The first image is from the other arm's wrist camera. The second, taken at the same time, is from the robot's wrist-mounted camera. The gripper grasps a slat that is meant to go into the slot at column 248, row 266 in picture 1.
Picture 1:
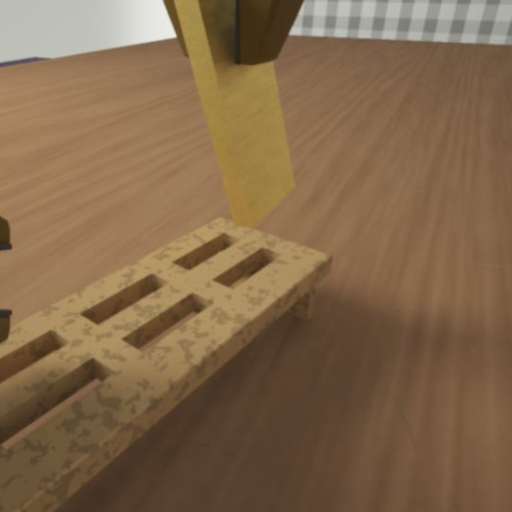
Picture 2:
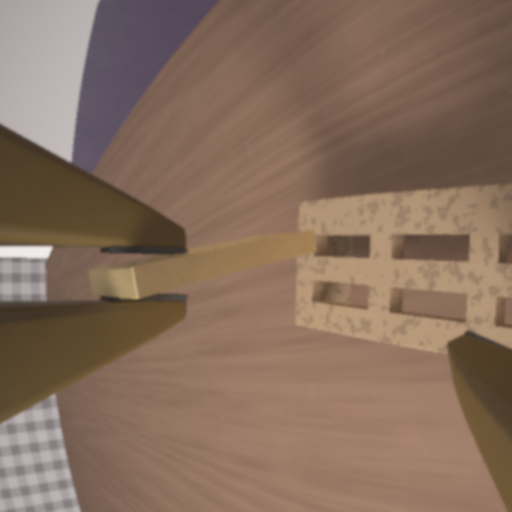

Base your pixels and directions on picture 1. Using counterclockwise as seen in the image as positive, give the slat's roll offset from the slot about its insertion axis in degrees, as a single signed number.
3
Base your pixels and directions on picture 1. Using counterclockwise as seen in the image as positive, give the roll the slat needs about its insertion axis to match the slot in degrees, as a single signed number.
-3
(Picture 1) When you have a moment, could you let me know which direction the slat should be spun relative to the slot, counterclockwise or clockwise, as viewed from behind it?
Clockwise
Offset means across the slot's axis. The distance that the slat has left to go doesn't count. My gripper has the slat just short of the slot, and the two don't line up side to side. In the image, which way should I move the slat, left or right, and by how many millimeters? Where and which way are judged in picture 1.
Left, 4.1 mm
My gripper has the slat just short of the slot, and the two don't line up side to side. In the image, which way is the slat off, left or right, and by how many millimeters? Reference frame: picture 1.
Right, 4.1 mm
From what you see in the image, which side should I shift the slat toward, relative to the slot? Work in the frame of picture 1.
The left
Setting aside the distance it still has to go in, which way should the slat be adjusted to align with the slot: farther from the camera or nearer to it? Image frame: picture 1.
Nearer
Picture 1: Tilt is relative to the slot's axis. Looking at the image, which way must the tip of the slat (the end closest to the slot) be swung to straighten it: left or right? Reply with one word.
left
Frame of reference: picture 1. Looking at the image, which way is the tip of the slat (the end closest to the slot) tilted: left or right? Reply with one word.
right
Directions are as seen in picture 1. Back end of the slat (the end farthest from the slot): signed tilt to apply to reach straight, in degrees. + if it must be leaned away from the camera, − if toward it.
3°
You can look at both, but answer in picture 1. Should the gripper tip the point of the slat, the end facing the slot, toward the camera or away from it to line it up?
Toward the camera
